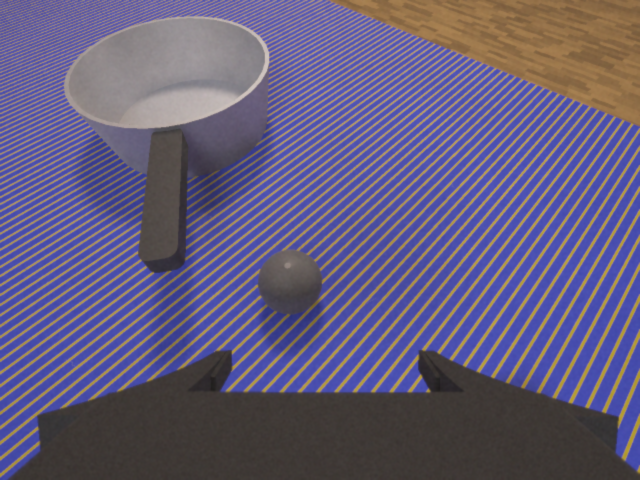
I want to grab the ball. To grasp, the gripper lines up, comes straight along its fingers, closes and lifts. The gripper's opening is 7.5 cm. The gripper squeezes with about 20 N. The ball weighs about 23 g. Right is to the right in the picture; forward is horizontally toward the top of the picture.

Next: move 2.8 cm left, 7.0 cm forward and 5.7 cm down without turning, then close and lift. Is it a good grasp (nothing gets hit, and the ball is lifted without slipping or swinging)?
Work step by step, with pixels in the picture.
Open fingertips: (223, 274) and (339, 274)
Their height above the table: 2.4 cm
Way in: clear.
The fingers overlap it by 2.0 cm from their tips.
Width at the pads: 4.0 cm
Once gripped, the pads press on it about 5° from head-on.
Weight: about 23 g
Center of mass: (290, 281)
The pads can hold that.
Answer: Yes
